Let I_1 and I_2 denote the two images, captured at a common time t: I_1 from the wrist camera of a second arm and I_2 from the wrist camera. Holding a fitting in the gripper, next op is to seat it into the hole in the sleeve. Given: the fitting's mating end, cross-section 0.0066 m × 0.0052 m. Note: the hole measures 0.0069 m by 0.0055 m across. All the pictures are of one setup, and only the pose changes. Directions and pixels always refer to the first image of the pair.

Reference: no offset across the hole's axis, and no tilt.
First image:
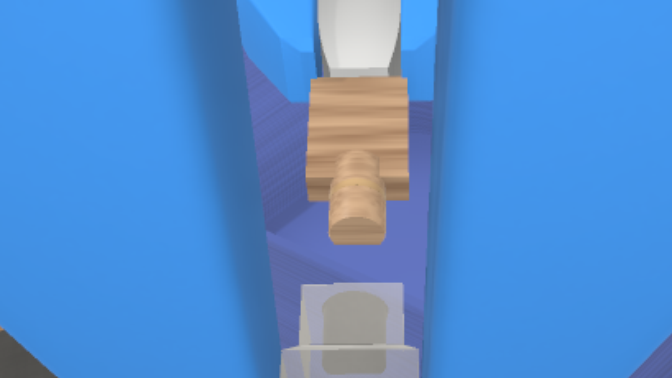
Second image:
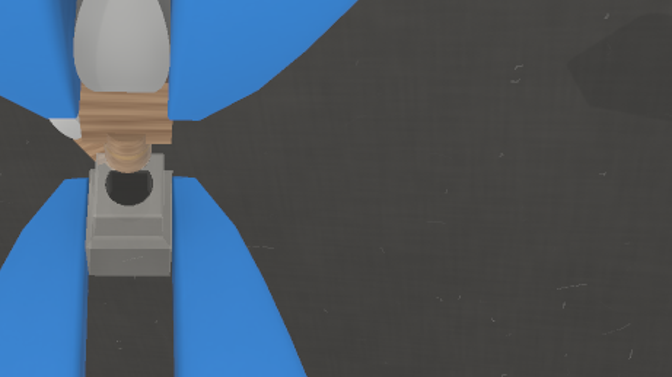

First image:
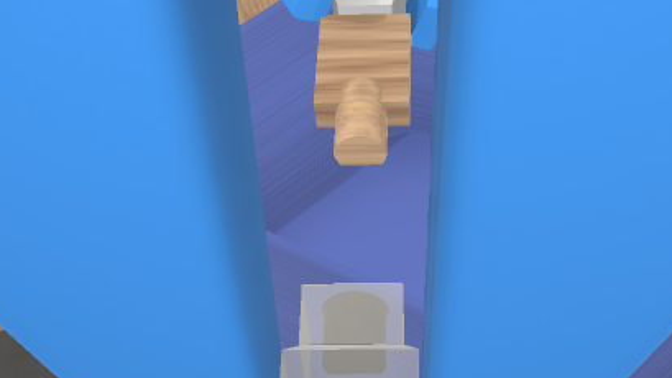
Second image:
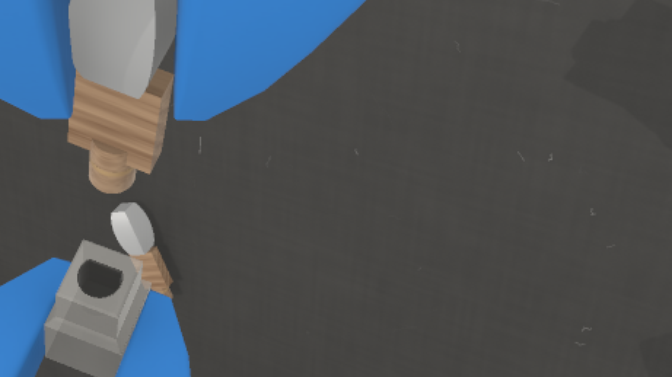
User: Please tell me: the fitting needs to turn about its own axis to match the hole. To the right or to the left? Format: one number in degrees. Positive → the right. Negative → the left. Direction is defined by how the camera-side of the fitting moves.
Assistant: 2
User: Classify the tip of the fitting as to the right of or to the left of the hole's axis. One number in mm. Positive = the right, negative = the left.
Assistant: 0
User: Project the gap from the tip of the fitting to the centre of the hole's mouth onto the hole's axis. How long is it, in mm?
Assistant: 26 mm

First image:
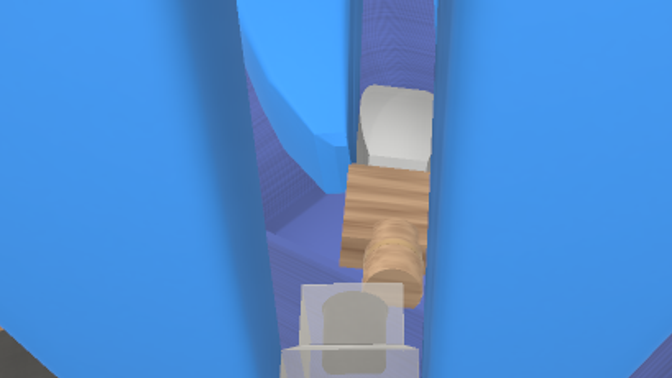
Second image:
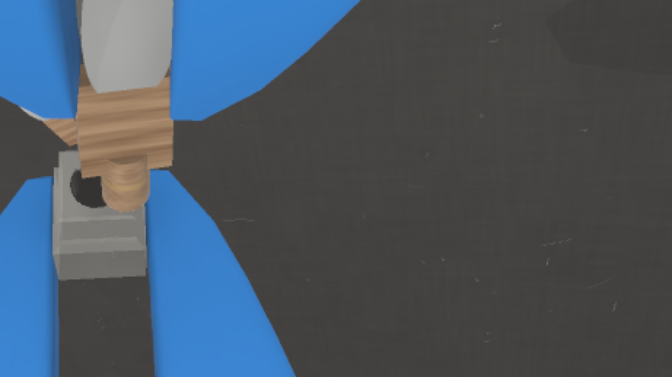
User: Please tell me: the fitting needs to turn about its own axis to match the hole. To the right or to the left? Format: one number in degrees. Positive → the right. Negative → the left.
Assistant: -7
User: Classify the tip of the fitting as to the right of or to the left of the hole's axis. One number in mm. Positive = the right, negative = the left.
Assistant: 4
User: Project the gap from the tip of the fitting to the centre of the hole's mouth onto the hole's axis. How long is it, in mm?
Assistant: 1 mm

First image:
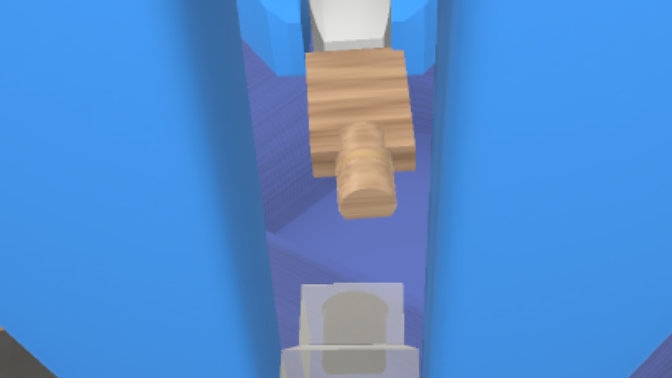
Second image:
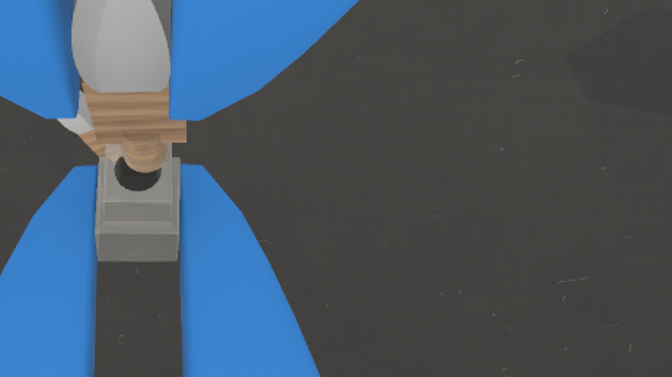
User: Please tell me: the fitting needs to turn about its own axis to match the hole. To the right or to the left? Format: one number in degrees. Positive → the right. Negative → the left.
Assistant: 0
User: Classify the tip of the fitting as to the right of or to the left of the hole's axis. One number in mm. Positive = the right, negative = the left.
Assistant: 1
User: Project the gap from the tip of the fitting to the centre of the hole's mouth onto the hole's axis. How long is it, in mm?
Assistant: 12 mm

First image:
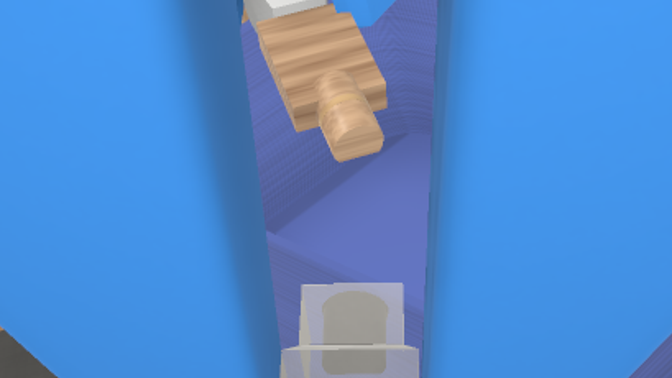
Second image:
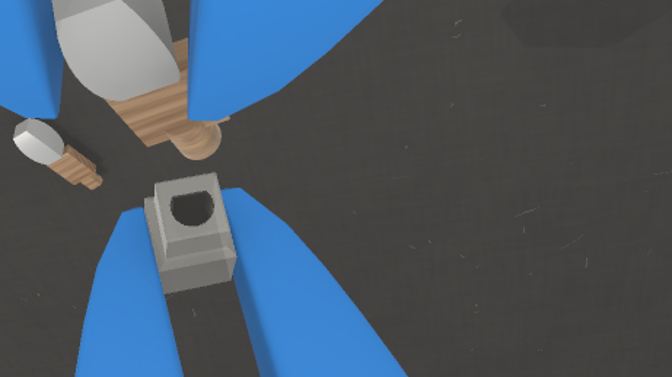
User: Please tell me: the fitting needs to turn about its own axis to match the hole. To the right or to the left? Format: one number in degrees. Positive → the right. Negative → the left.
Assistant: 0
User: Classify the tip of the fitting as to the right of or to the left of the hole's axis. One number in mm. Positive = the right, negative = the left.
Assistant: 0
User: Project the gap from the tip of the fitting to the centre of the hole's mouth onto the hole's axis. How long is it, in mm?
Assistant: 24 mm
